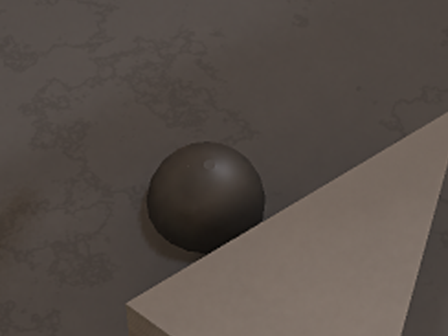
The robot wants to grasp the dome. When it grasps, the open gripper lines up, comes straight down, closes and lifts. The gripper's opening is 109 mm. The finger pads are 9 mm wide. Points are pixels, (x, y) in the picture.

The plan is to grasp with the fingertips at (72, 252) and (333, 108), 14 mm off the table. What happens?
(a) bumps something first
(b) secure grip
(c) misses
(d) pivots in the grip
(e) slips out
e
